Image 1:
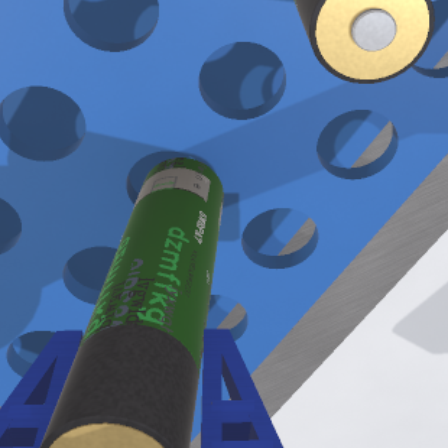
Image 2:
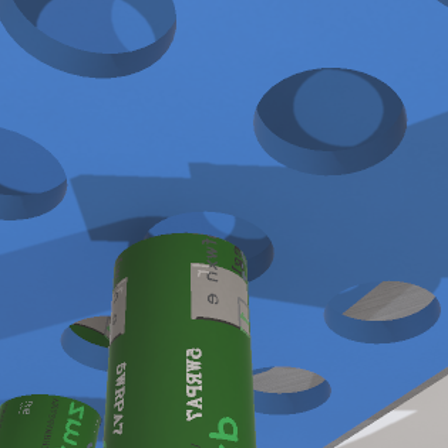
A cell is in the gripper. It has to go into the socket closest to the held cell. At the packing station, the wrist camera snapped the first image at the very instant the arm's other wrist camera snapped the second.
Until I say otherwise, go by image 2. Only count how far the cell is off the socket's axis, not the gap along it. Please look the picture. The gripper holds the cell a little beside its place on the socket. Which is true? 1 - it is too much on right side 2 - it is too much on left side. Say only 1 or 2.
2
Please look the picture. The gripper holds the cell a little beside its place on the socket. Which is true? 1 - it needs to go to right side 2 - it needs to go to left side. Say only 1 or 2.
1
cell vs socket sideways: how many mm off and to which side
4.1 mm, left
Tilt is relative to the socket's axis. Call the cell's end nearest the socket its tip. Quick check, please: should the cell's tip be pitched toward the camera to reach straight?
No
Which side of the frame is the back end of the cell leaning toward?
Right
